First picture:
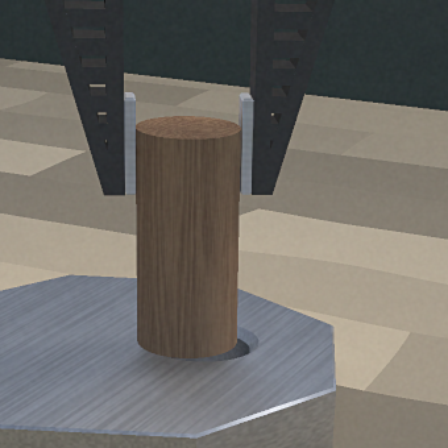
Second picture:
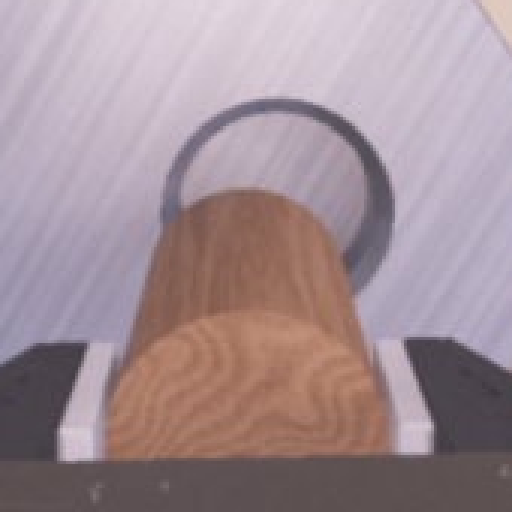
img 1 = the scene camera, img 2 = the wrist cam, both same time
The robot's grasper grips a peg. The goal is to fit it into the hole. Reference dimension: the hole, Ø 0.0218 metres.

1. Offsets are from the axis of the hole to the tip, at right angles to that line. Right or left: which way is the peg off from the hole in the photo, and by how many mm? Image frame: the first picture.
Left, 3.0 mm
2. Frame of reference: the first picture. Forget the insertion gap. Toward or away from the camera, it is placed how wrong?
Too much toward the camera
